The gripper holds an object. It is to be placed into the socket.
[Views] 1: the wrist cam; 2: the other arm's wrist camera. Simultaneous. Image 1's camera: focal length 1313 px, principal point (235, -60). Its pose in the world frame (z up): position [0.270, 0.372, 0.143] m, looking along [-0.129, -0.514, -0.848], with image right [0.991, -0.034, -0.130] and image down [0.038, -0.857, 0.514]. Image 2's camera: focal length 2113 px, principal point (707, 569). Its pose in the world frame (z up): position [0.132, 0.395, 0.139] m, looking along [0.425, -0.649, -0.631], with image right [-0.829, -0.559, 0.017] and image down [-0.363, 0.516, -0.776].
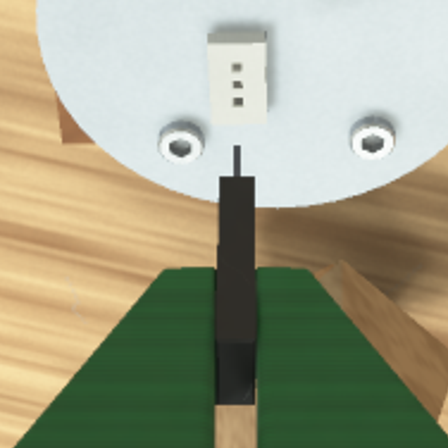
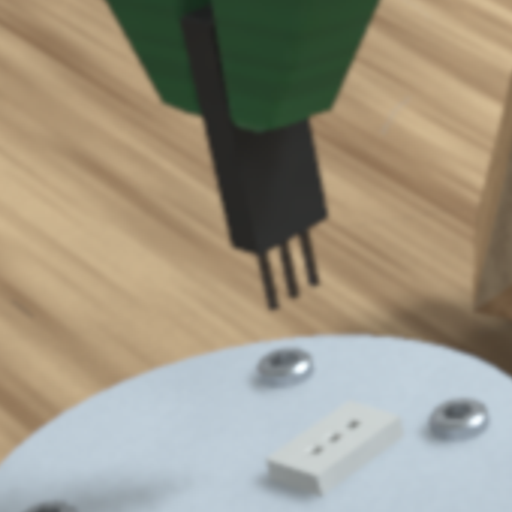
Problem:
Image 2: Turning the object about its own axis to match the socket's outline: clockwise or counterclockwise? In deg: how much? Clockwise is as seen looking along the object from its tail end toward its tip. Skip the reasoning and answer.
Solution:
2 degrees counterclockwise
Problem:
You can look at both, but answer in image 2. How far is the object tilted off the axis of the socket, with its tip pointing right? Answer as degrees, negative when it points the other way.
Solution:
-1
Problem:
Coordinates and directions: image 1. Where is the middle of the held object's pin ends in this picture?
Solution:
(237, 166)
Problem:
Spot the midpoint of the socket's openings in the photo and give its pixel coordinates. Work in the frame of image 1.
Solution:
(237, 85)
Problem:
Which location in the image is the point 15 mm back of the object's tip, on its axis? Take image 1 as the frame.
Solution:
(236, 271)
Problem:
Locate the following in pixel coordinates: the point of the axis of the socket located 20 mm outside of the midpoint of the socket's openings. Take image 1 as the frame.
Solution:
(237, 203)
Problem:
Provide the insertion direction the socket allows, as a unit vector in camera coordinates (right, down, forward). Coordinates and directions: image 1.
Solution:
[0.00, -0.51, 0.86]
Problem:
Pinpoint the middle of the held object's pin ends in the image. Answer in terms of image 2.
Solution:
(294, 296)
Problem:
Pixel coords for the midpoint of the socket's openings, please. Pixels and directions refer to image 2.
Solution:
(333, 437)
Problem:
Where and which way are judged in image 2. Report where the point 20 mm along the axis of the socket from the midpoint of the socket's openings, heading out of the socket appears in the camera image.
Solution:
(291, 245)
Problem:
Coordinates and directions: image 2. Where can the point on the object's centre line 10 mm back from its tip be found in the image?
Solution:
(272, 194)
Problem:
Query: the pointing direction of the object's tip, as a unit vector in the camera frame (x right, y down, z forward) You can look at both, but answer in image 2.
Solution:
[0.08, 0.82, 0.57]
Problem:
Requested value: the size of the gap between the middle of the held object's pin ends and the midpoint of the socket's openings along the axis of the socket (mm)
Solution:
15.3
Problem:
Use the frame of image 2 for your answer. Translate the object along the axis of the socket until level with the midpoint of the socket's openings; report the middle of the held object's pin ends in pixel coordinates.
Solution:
(326, 441)
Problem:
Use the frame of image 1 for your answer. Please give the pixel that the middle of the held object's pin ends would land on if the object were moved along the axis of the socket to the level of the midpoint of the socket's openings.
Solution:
(237, 78)
